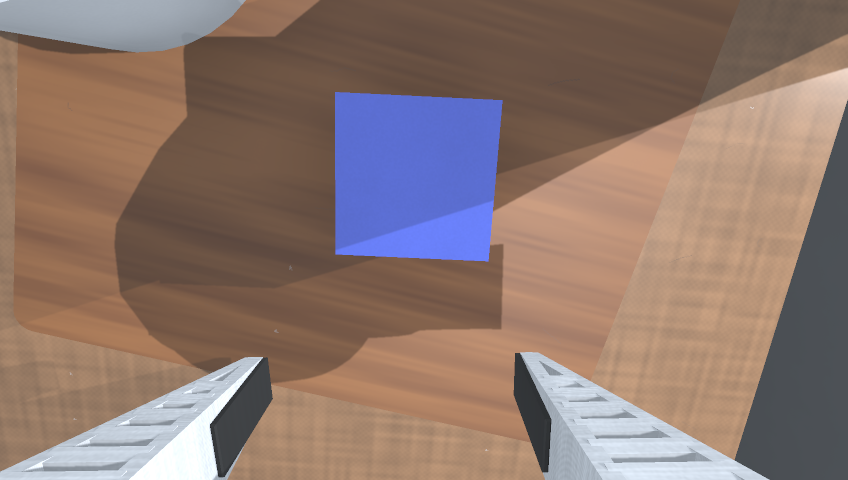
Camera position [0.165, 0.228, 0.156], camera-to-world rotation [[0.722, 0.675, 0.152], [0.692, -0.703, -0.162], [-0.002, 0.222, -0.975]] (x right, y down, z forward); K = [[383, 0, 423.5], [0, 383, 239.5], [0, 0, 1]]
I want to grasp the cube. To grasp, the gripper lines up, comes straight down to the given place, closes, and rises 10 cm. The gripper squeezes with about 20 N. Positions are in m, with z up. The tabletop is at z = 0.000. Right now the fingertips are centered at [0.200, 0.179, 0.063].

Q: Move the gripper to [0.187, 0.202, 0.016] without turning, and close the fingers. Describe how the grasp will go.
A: It's held firmly, and lifts cleanly.

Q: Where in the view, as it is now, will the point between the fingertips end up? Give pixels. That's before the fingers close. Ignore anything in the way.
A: [417, 245]

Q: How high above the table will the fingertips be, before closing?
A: 0.016 m

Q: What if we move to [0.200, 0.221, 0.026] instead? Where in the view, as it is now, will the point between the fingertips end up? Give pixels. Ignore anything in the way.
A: [483, 236]

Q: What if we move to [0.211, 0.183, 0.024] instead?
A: [428, 329]

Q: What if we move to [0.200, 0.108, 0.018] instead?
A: [284, 425]

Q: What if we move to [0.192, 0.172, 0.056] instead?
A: [358, 360]
